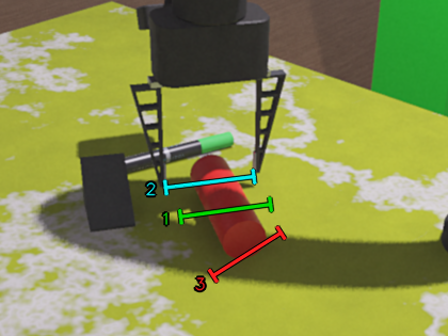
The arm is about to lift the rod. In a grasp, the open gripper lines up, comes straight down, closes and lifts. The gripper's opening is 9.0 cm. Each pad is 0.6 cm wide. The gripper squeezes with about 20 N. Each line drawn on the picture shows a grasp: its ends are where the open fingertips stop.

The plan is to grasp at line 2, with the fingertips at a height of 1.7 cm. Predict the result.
It's held firmly, and lifts cleanly.
